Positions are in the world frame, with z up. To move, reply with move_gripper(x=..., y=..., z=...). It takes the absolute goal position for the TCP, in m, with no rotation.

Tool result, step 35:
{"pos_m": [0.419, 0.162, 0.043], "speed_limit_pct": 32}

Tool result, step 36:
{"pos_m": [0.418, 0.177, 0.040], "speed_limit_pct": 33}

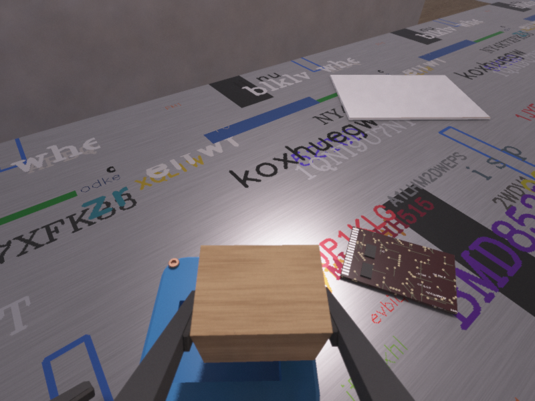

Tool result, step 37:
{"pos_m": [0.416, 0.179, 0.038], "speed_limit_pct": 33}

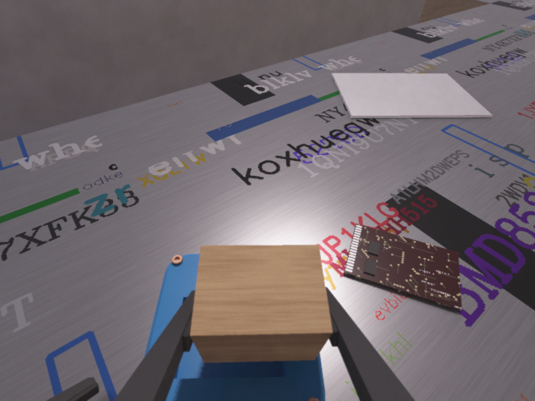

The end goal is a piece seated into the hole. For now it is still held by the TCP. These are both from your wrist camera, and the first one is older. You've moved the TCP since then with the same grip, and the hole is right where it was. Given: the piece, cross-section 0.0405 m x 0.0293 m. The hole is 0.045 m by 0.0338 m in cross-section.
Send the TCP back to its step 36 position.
move_gripper(x=0.418, y=0.177, z=0.040)
